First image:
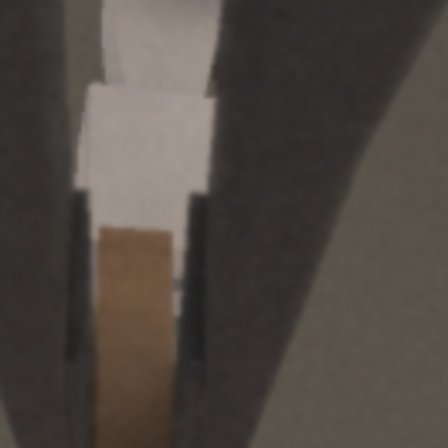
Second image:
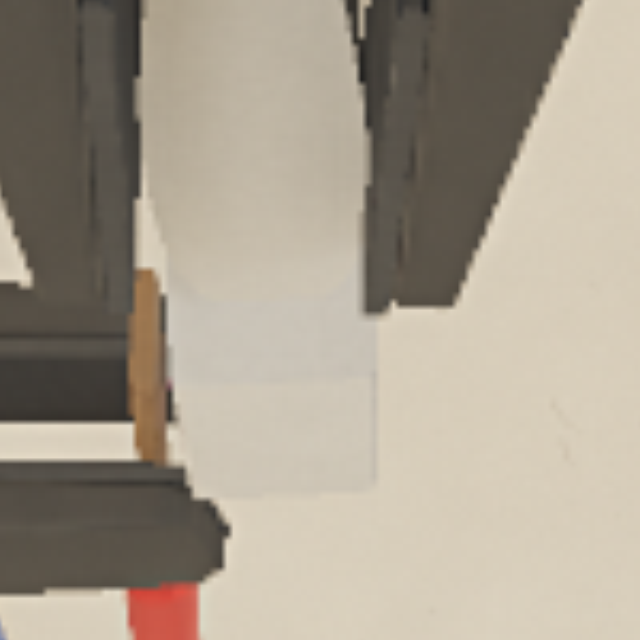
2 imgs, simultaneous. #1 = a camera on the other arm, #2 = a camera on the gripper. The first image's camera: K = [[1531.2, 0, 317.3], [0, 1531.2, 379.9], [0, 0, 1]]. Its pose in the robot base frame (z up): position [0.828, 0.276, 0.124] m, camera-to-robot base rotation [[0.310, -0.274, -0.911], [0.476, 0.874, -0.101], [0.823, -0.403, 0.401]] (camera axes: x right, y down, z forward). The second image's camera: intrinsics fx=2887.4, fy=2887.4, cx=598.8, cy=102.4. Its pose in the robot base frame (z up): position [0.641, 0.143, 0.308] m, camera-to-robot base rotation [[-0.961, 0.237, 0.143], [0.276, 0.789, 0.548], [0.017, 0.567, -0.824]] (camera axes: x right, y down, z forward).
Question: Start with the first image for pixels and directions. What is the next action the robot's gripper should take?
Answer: Tilt the held attachment's back end 2.4 degrees away from the camera, pivoting on its leading end. Twist it 2.9 degrees clockwise, as seen from its back end. Move the held attachment 2.1 mm left and 8.4 mm towards the camera. Then push it straight on.

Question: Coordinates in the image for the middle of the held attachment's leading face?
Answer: (156, 282)

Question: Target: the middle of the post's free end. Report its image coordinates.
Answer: (135, 233)

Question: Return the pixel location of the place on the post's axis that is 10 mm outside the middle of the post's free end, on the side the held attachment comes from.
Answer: (135, 157)

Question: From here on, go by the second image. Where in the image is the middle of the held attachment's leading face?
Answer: (280, 364)

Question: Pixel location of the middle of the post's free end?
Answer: (143, 324)

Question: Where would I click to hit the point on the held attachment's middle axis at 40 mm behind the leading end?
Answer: (256, 86)

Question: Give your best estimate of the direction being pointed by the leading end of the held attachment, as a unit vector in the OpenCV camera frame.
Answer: [-0.07, 0.41, 0.91]

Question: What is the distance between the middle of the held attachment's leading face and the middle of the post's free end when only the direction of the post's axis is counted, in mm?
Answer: 1.0 mm

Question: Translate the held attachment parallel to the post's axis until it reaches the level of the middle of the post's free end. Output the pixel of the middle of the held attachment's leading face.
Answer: (279, 370)

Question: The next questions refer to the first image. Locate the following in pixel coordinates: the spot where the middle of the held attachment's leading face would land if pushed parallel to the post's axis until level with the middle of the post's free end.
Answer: (156, 290)

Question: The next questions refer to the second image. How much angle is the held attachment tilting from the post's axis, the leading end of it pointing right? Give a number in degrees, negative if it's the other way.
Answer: 2.5

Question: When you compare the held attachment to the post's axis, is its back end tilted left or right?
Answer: Left
